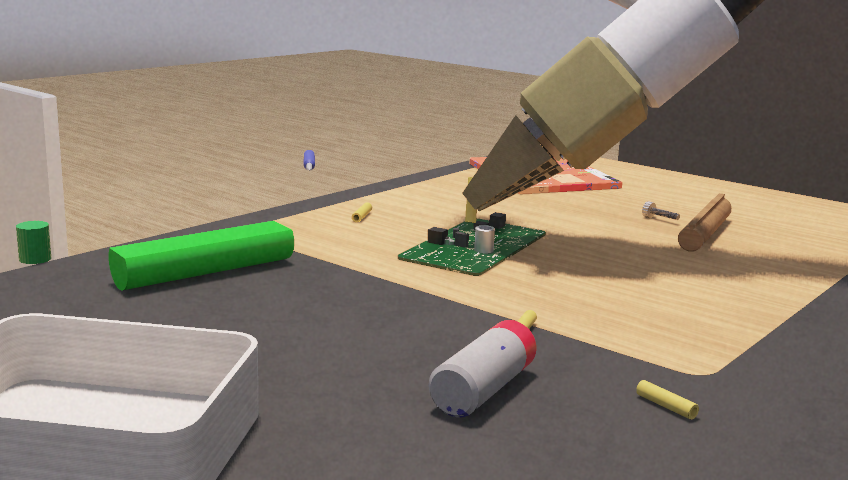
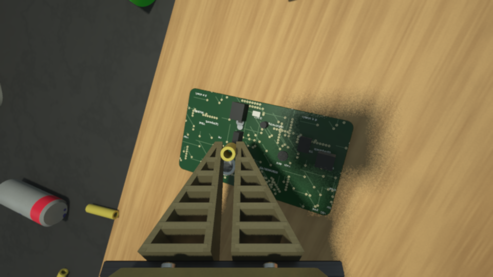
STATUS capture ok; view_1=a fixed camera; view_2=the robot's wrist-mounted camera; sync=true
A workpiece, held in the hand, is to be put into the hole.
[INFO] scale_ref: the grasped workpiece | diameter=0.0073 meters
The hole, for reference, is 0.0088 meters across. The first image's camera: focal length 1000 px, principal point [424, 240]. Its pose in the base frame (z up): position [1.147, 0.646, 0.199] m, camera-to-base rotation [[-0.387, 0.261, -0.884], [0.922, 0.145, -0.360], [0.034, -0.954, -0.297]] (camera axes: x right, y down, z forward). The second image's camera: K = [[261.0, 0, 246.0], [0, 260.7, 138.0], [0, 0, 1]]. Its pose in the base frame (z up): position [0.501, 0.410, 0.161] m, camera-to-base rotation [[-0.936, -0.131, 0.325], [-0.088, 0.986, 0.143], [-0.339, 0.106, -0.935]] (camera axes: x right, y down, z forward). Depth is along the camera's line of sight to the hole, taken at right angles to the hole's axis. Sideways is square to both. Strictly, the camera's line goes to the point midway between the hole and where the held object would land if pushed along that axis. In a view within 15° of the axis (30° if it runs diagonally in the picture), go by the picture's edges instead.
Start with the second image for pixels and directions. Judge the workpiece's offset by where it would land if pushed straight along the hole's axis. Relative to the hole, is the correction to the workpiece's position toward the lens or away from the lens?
Away from the lens

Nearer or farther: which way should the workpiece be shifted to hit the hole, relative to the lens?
Farther

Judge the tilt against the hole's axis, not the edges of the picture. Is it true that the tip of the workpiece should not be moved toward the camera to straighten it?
No

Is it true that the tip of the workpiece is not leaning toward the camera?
Yes
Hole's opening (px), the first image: [485, 227]
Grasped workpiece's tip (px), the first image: [470, 222]
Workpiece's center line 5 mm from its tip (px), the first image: [471, 214]
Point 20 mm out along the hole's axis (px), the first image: [486, 197]
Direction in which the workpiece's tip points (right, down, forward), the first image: [-0.08, 1.00, -0.05]
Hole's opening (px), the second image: [226, 165]
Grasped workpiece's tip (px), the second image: [231, 148]
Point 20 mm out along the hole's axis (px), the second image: [211, 172]
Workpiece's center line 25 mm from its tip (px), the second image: [228, 153]
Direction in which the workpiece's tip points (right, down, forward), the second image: [0.00, -0.05, 1.00]
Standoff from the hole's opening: 1 mm
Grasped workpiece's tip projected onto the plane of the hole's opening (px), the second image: [232, 148]
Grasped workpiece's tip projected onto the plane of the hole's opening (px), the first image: [470, 224]
